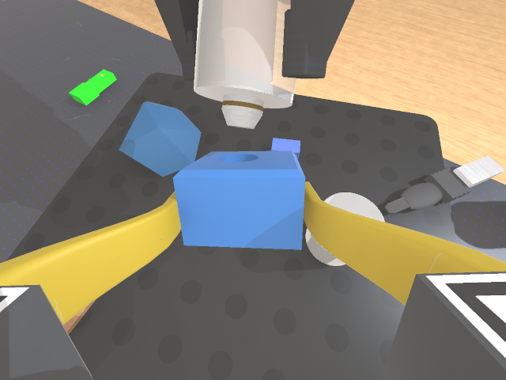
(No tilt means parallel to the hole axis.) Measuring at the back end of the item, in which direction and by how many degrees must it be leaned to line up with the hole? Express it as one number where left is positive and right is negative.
+9.7°

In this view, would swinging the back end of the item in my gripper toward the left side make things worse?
No

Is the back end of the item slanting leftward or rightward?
It slants rightward.

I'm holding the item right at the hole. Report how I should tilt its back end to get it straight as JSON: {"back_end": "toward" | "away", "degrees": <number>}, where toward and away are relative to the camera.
{"back_end": "toward", "degrees": 5.4}

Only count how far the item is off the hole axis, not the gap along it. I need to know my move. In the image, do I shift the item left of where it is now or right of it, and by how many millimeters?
Left of it, 1.3 mm
